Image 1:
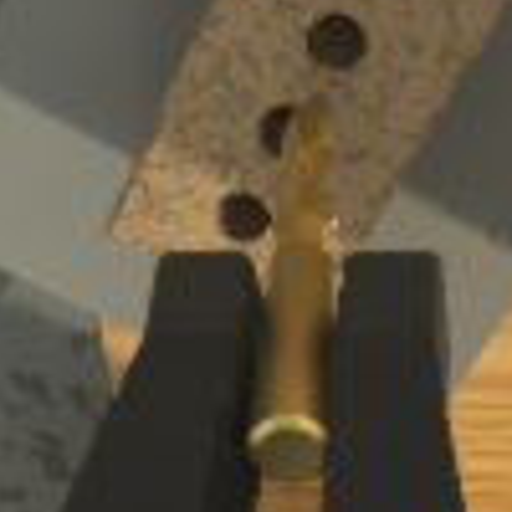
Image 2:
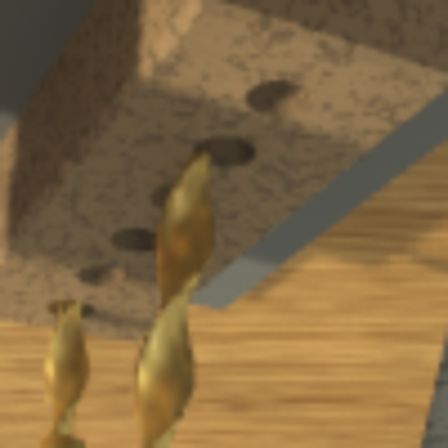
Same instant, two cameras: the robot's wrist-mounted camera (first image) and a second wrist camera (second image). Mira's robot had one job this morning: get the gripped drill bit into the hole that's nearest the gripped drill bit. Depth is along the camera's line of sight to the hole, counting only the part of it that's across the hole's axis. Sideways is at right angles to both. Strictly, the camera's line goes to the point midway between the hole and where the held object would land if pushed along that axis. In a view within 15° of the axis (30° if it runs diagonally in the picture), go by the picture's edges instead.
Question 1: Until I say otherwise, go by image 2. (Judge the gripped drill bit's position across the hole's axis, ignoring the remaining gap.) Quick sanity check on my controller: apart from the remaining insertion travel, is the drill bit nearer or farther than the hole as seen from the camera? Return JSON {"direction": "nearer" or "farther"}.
{"direction": "farther"}
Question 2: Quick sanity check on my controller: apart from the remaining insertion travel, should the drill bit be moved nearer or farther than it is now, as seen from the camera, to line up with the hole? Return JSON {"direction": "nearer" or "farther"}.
{"direction": "nearer"}
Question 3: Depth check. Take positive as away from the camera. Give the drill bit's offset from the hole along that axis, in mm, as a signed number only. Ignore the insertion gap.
+2.8
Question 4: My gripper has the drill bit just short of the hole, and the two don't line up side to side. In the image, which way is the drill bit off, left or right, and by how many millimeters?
Left, 3.3 mm
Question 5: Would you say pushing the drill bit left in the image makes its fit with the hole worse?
Yes
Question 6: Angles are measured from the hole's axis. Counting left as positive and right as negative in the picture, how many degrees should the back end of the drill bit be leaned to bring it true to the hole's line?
-6°
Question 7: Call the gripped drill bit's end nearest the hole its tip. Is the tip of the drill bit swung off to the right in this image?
Yes.
